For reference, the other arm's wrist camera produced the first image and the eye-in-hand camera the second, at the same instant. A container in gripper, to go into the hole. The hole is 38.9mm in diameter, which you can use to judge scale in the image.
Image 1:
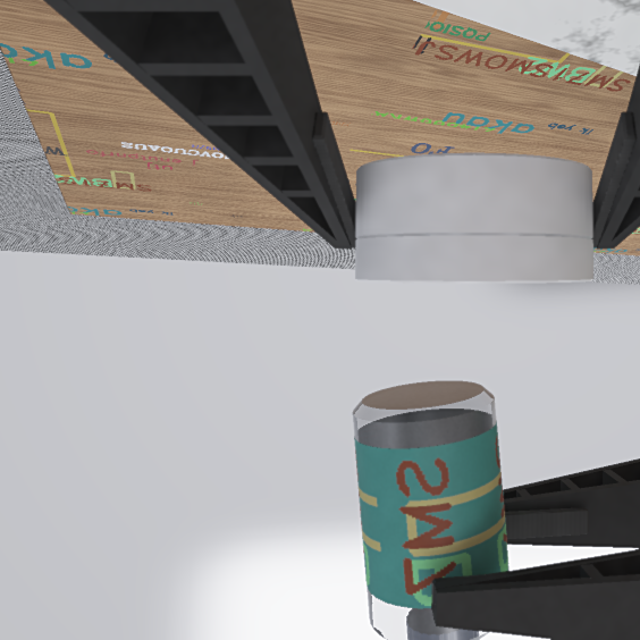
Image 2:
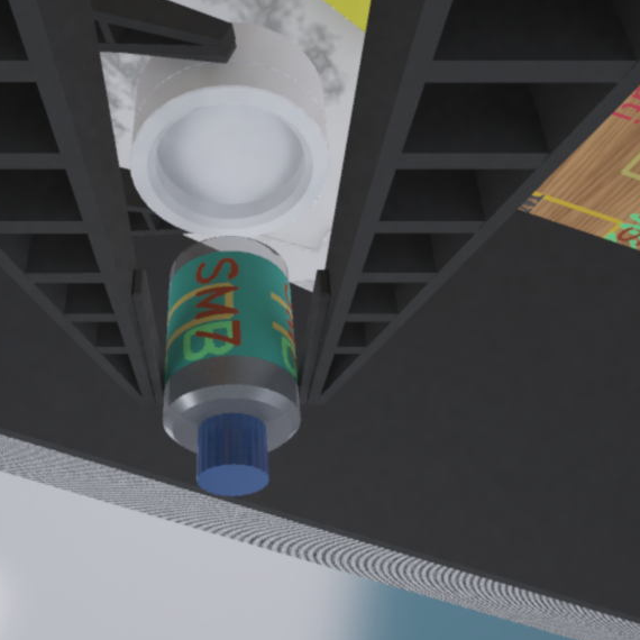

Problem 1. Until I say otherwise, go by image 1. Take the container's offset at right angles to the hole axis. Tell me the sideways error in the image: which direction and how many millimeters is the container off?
Left, 11.0 mm
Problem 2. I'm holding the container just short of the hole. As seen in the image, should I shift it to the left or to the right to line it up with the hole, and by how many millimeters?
To the right, 11.0 mm
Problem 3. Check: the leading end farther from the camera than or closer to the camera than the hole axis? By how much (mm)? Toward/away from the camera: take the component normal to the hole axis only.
Closer, 2.2 mm
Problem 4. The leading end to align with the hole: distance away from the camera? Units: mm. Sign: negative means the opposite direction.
2.2
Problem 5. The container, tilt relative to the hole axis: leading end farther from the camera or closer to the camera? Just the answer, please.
Closer
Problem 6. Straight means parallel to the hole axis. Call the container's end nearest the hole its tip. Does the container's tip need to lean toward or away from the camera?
It needs to lean away from the camera.
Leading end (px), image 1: (423, 393)
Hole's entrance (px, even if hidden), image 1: (474, 280)
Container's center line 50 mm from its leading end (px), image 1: (443, 631)
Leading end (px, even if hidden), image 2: (229, 273)
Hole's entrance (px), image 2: (230, 172)
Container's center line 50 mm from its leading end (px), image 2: (232, 445)
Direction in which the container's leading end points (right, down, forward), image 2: [-0.02, -0.83, 0.56]
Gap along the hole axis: 24.0 mm
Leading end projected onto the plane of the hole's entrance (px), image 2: (229, 203)
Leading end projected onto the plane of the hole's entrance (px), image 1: (423, 280)
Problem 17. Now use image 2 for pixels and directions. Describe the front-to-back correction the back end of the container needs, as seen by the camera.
Leaning away from the camera
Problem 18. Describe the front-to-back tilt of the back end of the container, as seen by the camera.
Leaning toward the camera
